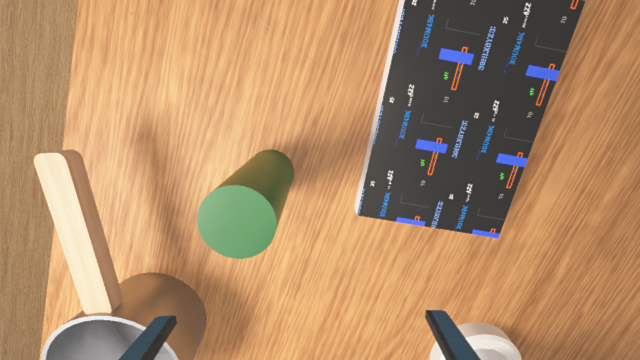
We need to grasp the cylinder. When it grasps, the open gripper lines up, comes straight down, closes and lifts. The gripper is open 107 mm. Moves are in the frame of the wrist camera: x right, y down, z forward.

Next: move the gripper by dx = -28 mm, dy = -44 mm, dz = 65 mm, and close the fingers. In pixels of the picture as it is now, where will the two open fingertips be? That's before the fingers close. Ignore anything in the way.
(183, 204) and (346, 200)

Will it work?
Yes.

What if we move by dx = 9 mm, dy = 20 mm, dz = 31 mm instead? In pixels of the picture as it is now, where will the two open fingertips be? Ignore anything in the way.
(222, 328) and (420, 324)

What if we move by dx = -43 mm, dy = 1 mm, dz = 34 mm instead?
(128, 291) and (323, 286)
